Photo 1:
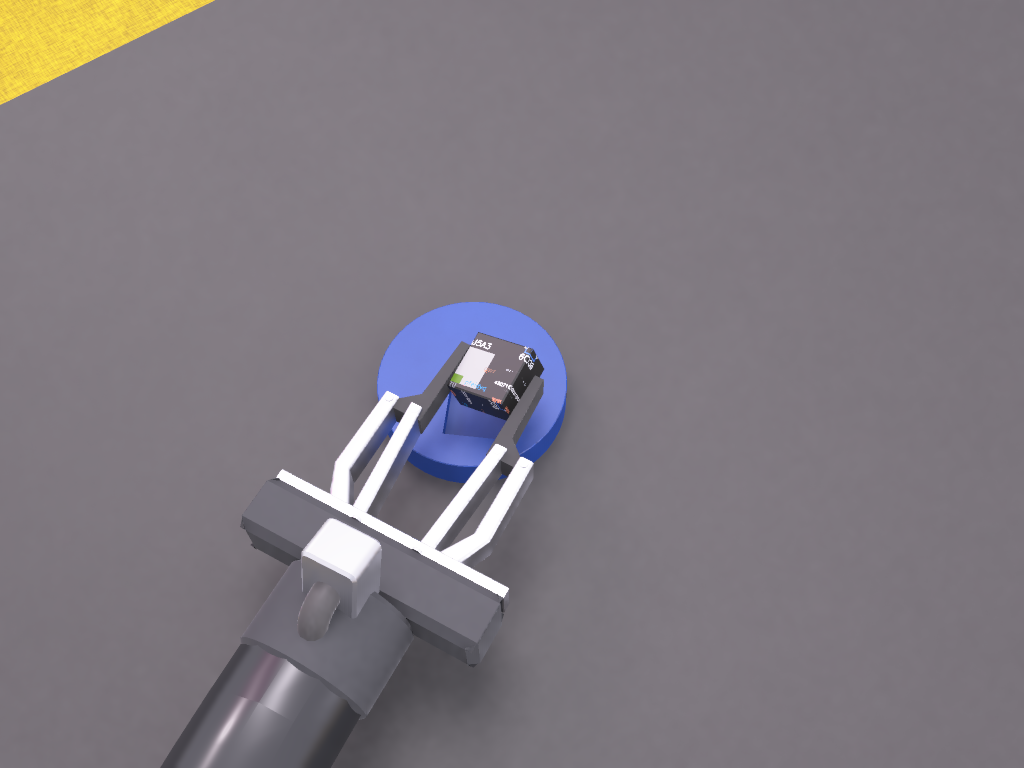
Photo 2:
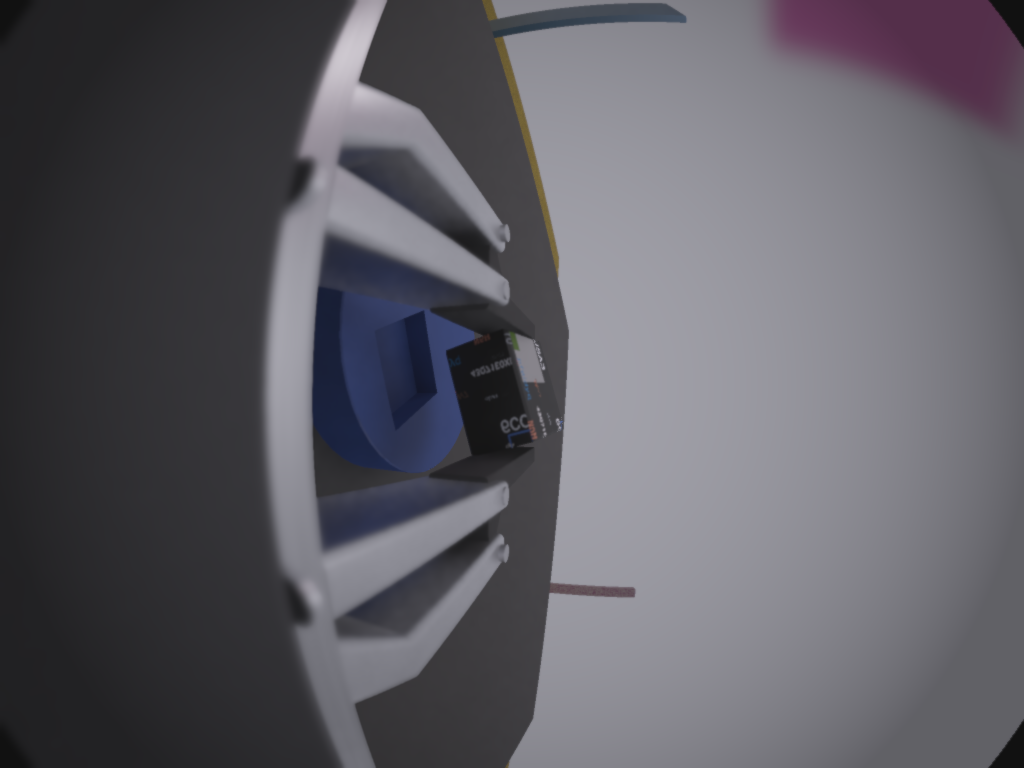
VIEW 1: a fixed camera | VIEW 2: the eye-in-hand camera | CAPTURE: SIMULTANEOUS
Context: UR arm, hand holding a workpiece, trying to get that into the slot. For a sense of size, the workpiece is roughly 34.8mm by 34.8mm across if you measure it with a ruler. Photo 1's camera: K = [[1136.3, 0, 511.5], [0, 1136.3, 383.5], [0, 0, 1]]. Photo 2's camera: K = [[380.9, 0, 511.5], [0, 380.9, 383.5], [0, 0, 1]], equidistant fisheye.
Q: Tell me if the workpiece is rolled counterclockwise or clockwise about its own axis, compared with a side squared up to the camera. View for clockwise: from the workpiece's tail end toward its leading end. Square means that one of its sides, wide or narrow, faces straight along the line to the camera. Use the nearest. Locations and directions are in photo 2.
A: clockwise
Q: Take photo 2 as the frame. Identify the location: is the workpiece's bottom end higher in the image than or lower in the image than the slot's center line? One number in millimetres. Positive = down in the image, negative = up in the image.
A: 12.9
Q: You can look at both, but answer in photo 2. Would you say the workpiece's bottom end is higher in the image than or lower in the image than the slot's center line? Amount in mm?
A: 12.9 mm lower
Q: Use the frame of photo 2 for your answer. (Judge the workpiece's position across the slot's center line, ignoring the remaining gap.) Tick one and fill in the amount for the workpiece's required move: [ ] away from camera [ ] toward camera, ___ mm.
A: Toward camera, 5.0 mm
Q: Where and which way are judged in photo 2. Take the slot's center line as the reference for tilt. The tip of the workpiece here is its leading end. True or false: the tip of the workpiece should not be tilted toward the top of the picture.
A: False
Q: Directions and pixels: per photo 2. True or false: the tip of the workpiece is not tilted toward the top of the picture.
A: True
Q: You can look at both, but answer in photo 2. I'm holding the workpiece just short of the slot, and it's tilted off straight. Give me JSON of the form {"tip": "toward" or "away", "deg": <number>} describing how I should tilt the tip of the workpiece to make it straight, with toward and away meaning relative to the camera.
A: {"tip": "toward", "deg": 6}
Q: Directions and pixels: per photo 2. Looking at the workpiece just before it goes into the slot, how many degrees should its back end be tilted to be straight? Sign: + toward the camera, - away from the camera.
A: -6°
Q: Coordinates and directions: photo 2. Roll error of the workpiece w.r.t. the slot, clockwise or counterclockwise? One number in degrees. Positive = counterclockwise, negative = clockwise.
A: -22
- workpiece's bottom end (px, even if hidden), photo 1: (502, 387)
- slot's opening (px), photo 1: (478, 408)
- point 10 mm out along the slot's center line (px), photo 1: (478, 399)
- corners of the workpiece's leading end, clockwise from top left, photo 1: (491, 354), (542, 370), (514, 422), (462, 404)
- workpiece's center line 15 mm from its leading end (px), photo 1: (493, 373)
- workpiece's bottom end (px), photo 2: (481, 401)
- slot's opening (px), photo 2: (410, 366)
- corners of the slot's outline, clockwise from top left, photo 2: (374, 330), (424, 310), (437, 392), (395, 431)
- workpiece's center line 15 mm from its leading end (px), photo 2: (519, 390)
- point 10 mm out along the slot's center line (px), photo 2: (433, 365)
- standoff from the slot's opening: 26.3 mm
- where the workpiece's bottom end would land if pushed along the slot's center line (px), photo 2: (416, 400)
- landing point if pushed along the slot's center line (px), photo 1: (503, 410)
